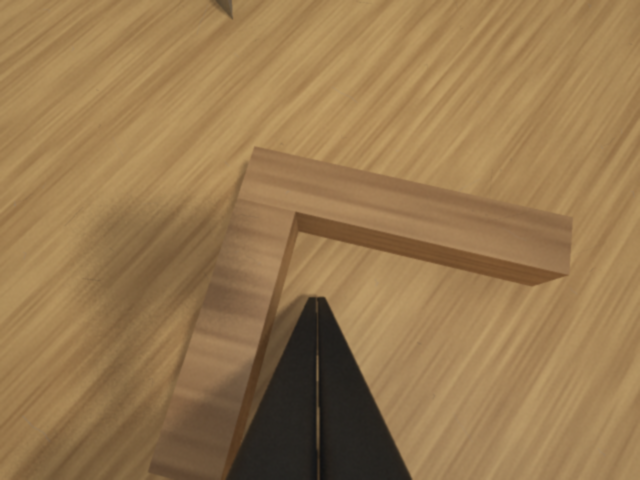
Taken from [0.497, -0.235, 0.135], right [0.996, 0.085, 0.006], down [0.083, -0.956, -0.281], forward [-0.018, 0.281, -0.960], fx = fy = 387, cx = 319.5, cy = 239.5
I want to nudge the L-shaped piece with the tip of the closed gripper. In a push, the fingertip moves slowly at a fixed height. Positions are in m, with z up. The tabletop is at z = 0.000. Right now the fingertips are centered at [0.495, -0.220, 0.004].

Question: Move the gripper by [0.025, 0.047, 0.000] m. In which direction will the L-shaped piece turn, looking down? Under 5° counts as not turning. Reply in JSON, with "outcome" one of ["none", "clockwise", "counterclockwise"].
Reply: {"outcome": "none"}

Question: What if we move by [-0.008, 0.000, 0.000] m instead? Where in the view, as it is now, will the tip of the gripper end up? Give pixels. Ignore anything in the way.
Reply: [293, 304]
